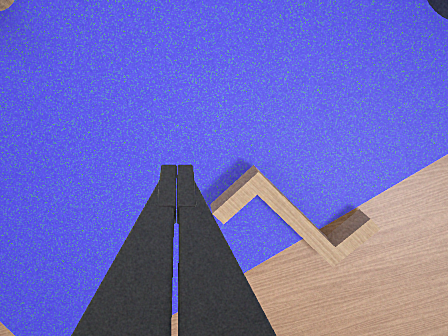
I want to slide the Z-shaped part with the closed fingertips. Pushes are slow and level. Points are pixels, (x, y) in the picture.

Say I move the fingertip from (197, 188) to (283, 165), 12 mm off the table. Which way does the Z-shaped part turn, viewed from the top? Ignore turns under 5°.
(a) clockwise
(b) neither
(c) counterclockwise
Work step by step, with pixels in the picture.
In the picture, it goes mostly right.
The center of mass is at (293, 216).
The push's line passes above the center of mass.
Pushing right, above the center of mass, turns it clockwise.
Answer: a
